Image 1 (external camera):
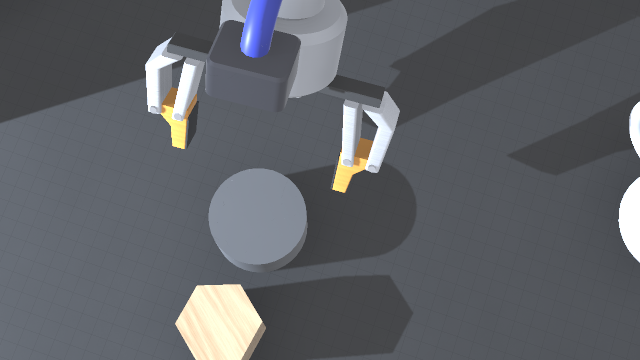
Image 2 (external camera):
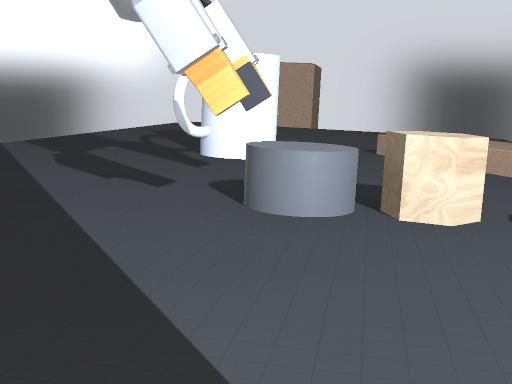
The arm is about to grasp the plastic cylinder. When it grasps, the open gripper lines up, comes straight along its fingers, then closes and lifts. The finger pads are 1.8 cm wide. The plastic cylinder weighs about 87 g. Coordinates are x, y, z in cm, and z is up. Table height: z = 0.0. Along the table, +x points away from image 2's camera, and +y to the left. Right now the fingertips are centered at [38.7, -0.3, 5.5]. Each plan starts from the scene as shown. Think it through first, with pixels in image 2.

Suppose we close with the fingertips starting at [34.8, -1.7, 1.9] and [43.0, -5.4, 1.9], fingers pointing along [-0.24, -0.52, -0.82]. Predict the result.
Open fingertips: [271, 180] and [327, 164]
Their height above the table: 1.9 cm
Way in: clear.
The fingers overlap it by 2.4 cm from their tips.
Width at the pads: 6.0 cm
Once gripped, the pads press on it head-on.
Weight: about 87 g
Center of mass: [300, 176]
The pads can hold that.
Answer: It's held firmly, and lifts cleanly.

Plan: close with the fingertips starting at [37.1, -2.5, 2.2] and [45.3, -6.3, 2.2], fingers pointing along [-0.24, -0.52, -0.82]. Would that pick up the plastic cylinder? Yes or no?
Open fingertips: [287, 169] and [338, 156]
Their height above the table: 2.2 cm
Way in: a finger hits the plastic cylinder at [252, 146].
Answer: No

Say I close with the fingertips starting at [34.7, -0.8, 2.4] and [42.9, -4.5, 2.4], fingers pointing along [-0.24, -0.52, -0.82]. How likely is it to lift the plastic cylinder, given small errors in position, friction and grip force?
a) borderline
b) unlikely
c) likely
Open fingertips: [253, 169] and [314, 156]
Their height above the table: 2.4 cm
Way in: clear.
The fingers overlap it by 1.7 cm from their tips.
Width at the pads: 6.0 cm
Once gripped, the pads press on it head-on.
Weight: about 87 g
Center of mass: [300, 176]
The pads can hold that.
Answer: c

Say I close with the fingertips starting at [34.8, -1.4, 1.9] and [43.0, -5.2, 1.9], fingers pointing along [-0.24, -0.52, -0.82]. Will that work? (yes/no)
Open fingertips: [266, 179] and [325, 164]
Their height above the table: 1.9 cm
Way in: clear.
The fingers overlap it by 2.3 cm from their tips.
Width at the pads: 6.0 cm
Once gripped, the pads press on it head-on.
Weight: about 87 g
Center of mass: [300, 176]
The pads can hold that.
Answer: yes

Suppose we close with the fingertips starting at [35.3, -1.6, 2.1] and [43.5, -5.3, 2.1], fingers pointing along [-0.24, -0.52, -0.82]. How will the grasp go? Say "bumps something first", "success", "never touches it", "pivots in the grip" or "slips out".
Open fingertips: [269, 176] and [325, 161]
Their height above the table: 2.1 cm
Way in: clear.
The fingers overlap it by 2.2 cm from their tips.
Width at the pads: 6.0 cm
Once gripped, the pads press on it head-on.
Weight: about 87 g
Center of mass: [300, 176]
The pads can hold that.
Answer: success
